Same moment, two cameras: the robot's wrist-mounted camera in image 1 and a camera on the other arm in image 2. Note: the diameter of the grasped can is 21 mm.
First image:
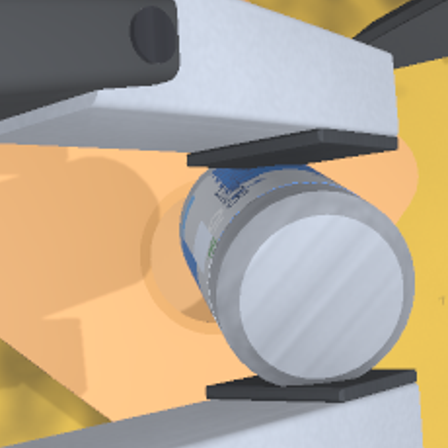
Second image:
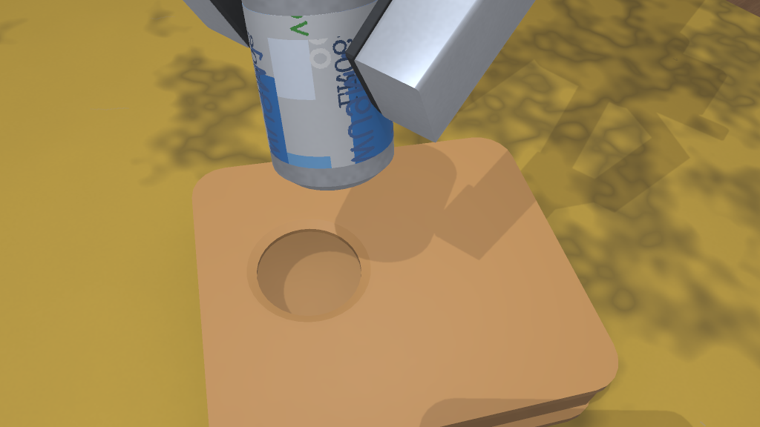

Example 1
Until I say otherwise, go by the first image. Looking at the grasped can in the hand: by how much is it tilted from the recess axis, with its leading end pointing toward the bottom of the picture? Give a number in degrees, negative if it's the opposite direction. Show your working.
Leading end at (254, 225)
30 mm back along its center line: (308, 283)
If it were straight, that would be at (347, 205)
The difference has a component of 70.2 px toward the bottom of the picture
At about 9.52 px/mm, that's 70.2 / 9.52 = 7.4 mm
Its back end leans asin(7.4 / 30) = 14° that way, so its leading end points toward the top of the picture
Answer: -14
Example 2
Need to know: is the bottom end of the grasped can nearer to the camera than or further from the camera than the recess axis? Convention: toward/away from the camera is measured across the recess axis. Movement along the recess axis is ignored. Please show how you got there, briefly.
The first image: leading end at (254, 225), recess at (216, 255)
The second image: leading end at (334, 164), recess at (309, 267)
Let g be the gap along the axis, d the offset away from the first image's camera, and s the offset downward in the first image
s ≈ -3.5 mm
In the first image it looks 5.6 mm out along the axis: 0.29 g + 0.96 d + 0.04 s = 5.6
In the second image it looks 17.7 mm out along the axis: 0.56 g - 0.7 d + 0.45 s = 17.7
Solving: g = 30.4 mm, d = -3.2 mm
Answer: Nearer
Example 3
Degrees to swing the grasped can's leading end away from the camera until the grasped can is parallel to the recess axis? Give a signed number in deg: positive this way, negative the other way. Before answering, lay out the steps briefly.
Leading end at (254, 225)
30 mm back along its center line: (308, 283)
If it were straight, that would be at (347, 205)
The difference has a component of 46.2 px nearer to the camera
At about 8.69 px/mm, that's 46.2 / 8.69 = 5.3 mm
Its back end leans asin(5.3 / 30) = 10° that way, so its leading end points further from the camera
Answer: -10
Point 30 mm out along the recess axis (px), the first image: (280, 246)
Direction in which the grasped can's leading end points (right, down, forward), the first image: [-0.28, -0.29, 0.92]
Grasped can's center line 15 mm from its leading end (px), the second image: (325, 82)
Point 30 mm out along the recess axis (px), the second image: (307, 170)
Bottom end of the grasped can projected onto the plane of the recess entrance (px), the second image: (331, 263)
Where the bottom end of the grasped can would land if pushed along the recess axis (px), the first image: (194, 238)
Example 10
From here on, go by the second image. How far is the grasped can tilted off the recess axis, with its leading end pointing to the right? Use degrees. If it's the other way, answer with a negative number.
7
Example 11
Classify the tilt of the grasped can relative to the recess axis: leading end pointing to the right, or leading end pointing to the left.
Right
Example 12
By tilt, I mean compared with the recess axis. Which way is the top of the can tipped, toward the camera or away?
away
